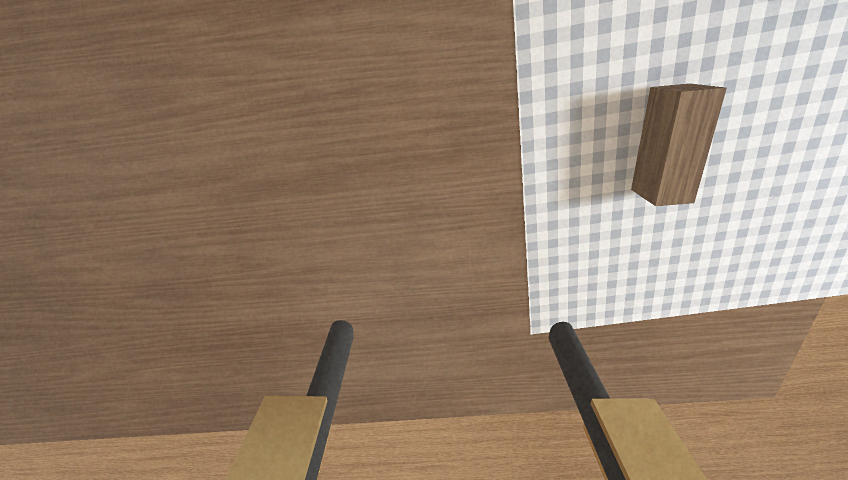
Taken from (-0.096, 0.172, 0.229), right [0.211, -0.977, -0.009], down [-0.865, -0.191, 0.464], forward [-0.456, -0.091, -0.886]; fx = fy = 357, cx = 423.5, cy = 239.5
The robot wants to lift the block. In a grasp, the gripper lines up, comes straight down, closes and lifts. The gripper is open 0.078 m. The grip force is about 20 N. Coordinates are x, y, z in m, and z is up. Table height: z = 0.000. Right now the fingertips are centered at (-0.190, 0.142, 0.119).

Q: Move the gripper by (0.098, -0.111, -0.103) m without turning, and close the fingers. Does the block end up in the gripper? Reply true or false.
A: true

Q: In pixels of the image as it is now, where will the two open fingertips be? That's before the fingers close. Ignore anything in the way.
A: (605, 105) and (745, 105)
